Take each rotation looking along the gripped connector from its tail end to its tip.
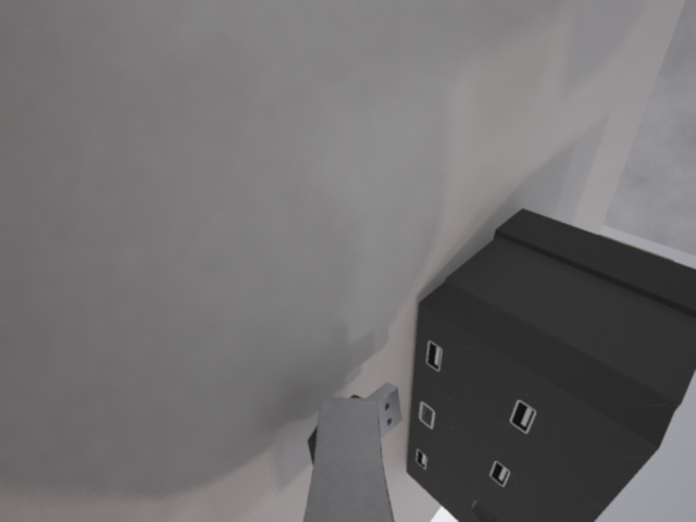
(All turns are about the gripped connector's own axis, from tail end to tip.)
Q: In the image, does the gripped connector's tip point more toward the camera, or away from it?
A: Away
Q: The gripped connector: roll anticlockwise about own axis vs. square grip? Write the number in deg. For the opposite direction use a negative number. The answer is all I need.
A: +15.3
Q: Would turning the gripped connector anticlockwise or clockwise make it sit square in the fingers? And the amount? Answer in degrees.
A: Clockwise, 15.3°
